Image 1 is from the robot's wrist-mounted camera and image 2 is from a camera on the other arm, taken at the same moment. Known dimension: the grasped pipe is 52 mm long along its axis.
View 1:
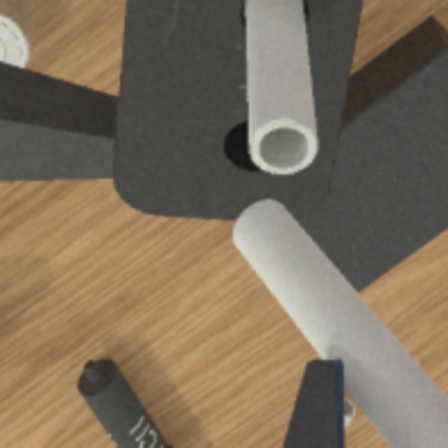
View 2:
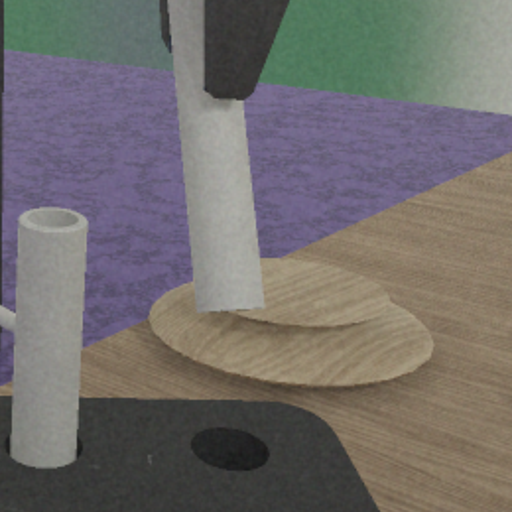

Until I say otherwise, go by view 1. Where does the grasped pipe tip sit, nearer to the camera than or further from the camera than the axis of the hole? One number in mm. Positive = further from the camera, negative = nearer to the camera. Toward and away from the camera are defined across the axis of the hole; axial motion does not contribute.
-1

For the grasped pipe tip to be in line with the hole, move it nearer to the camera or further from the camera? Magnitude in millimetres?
Further, 1 mm

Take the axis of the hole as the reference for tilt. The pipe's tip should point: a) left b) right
b

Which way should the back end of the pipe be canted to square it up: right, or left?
It should be canted left.

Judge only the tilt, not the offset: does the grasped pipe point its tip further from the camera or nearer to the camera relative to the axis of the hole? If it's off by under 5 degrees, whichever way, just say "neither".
neither

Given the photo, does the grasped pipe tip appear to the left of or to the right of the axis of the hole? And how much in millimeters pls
0 mm
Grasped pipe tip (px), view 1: (259, 225)
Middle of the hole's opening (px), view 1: (256, 146)
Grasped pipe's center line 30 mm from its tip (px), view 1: (395, 393)
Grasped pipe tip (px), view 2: (230, 310)
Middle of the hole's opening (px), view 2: (229, 448)
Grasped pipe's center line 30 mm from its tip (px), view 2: (204, 50)
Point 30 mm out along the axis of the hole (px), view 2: (251, 201)
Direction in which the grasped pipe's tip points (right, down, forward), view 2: [0.06, 0.97, -0.22]
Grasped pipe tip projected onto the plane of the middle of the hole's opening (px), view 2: (218, 448)
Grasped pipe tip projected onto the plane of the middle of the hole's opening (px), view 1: (256, 138)
